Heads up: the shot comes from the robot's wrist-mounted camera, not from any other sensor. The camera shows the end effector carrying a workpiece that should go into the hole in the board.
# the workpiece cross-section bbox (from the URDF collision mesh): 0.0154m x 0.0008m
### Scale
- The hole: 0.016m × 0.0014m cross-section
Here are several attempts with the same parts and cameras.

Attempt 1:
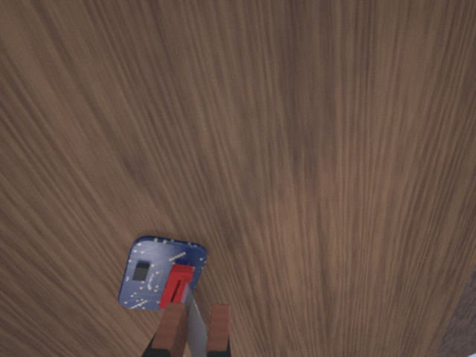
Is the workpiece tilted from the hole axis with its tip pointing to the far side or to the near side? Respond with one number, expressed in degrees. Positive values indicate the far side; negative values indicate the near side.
+10

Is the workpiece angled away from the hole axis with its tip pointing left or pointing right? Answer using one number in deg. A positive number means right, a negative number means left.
-18

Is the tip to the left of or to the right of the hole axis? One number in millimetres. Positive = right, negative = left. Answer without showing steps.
+3.8

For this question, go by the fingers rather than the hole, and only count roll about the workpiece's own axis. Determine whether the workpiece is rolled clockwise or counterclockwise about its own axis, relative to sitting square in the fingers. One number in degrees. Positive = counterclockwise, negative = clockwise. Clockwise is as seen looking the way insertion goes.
-19
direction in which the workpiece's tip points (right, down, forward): [-0.51, -0.23, 0.83]

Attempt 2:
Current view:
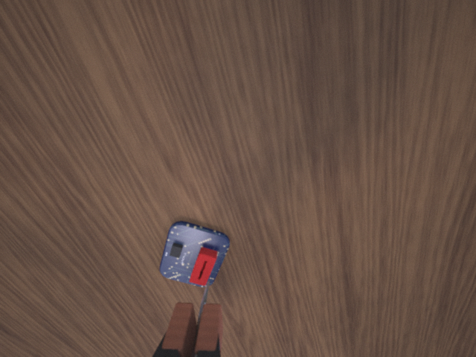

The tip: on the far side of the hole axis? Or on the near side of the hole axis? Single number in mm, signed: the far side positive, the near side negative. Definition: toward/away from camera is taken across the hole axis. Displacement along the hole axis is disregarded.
-6.8

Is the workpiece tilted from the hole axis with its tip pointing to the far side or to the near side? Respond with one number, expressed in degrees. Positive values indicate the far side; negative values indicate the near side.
-1

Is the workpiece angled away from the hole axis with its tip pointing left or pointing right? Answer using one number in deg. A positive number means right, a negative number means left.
-1

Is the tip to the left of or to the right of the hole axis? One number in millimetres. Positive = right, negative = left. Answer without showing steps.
+3.9

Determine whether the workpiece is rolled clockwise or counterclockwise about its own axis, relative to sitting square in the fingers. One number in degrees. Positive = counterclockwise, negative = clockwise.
-17
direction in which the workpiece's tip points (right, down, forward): [0.01, -0.40, 0.91]

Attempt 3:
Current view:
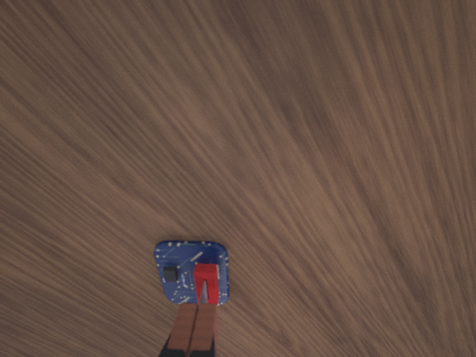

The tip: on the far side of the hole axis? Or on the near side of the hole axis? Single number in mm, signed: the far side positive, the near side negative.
0.0

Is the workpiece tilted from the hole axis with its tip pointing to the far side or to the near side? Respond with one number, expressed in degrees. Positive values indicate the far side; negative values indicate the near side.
0

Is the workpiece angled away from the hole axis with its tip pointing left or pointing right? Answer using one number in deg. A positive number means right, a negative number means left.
0

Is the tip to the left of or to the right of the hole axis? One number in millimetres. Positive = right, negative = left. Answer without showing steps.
0.0

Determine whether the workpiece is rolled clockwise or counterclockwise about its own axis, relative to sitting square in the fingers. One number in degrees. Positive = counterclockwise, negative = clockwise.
0
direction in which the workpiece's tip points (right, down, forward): [0.03, -0.43, 0.90]

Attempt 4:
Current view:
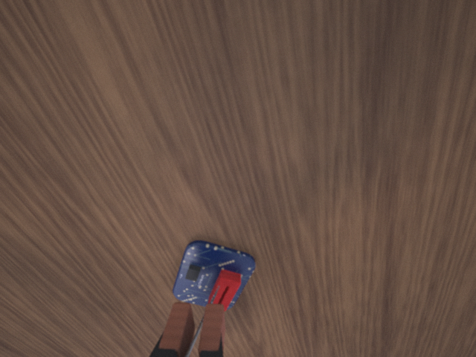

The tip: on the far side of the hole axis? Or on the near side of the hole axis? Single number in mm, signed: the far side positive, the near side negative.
-1.1

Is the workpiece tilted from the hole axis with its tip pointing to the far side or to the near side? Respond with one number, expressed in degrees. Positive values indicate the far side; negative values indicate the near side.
+16

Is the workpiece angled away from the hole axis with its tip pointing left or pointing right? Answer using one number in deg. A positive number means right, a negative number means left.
+13

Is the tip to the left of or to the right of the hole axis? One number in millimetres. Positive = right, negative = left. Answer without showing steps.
-4.8

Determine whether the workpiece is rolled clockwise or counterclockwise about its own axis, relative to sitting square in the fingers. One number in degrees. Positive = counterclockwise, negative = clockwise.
-25
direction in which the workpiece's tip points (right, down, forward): [0.21, -0.13, 0.97]
